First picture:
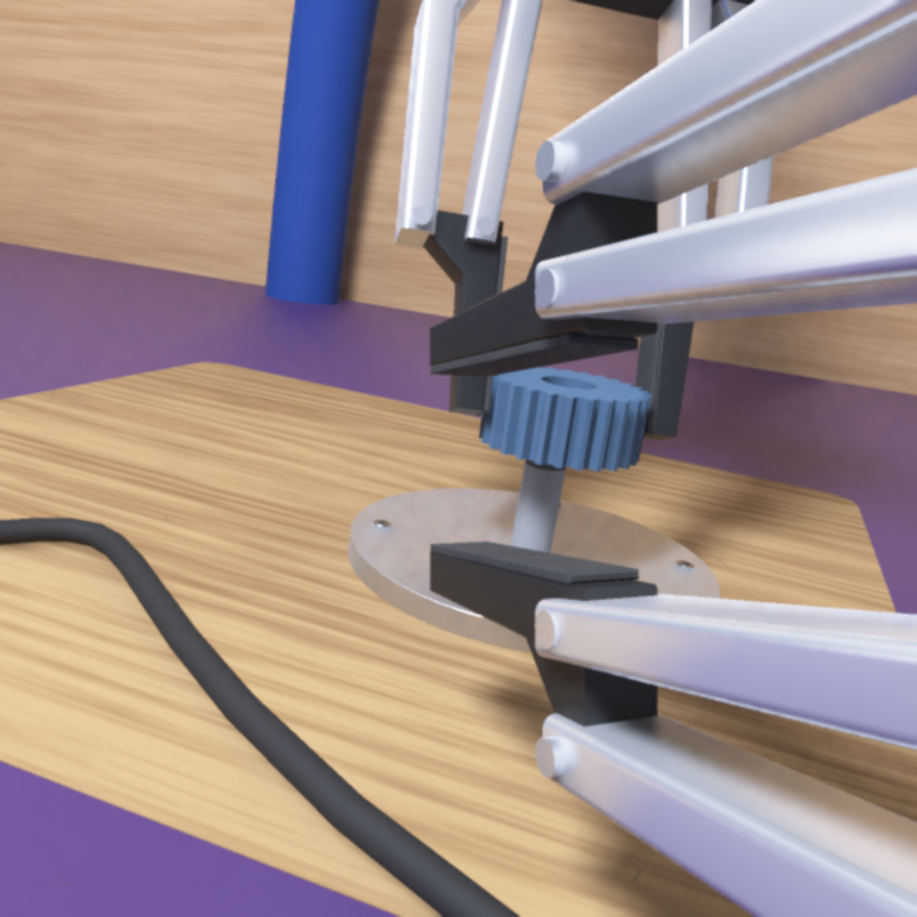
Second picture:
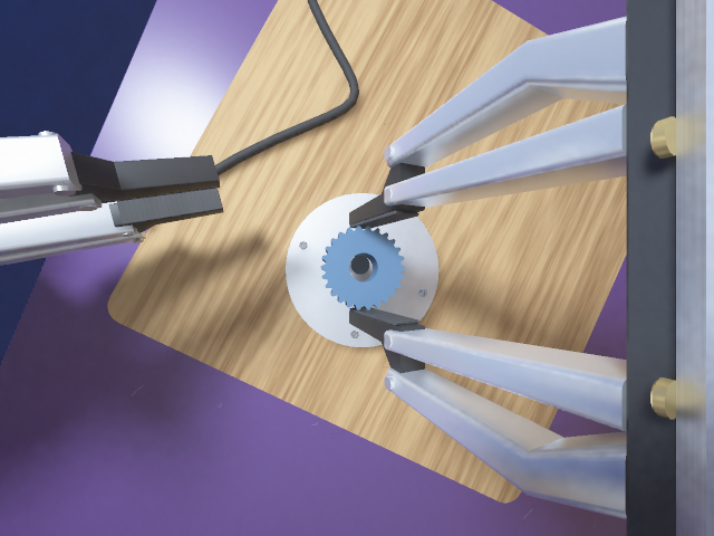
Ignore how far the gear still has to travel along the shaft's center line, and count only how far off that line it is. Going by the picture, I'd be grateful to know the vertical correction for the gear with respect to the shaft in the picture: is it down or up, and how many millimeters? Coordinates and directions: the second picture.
Up, 2 mm
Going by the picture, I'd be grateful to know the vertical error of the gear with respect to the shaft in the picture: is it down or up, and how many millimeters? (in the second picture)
Down, 2 mm
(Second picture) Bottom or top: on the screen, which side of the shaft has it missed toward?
bottom
